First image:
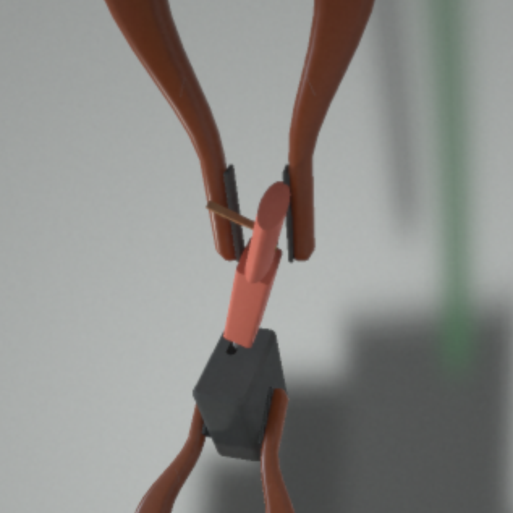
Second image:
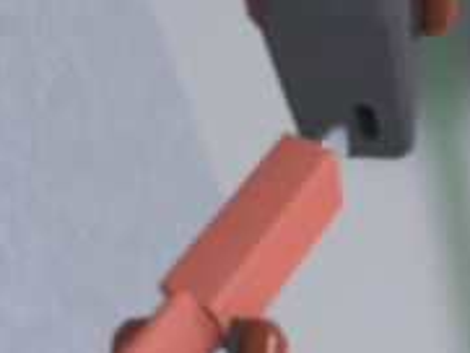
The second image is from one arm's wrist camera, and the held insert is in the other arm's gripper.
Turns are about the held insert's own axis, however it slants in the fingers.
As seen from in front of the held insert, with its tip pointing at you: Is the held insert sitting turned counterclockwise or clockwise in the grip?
counterclockwise
